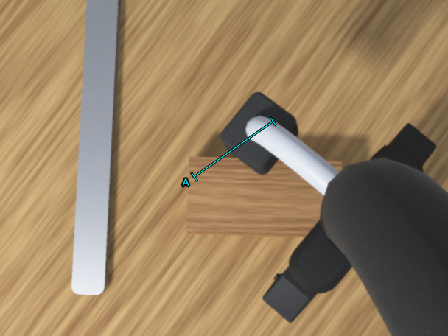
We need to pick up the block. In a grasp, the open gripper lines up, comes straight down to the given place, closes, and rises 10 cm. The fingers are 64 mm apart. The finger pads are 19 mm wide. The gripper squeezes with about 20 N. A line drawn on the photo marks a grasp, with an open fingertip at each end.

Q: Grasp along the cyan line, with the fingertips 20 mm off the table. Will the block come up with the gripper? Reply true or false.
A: false
